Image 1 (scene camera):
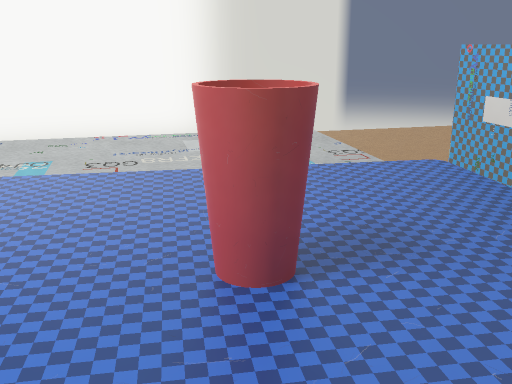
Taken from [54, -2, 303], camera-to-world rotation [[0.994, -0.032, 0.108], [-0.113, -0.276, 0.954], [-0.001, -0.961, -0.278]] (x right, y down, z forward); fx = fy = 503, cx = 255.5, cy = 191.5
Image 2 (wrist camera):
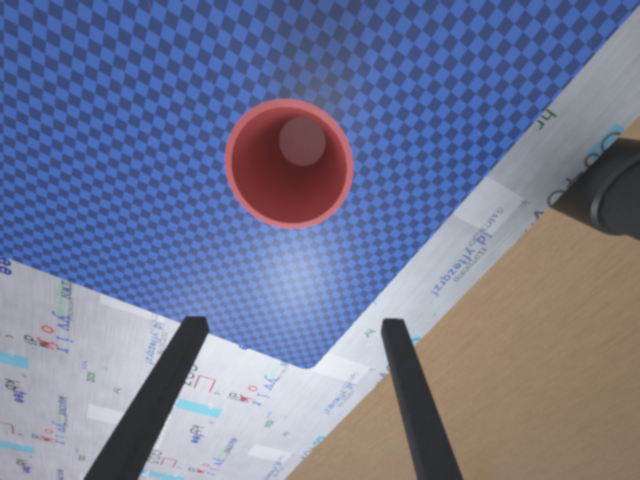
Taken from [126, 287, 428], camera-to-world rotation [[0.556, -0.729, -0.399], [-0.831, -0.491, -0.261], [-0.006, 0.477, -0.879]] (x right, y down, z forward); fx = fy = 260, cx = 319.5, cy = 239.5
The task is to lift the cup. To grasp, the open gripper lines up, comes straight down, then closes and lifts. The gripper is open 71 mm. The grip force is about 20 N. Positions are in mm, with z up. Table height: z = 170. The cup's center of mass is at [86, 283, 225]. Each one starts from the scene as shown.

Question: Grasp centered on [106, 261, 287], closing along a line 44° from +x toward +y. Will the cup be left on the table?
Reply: Yes

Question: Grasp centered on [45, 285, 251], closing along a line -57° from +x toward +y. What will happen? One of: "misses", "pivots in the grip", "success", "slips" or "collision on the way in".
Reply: collision on the way in
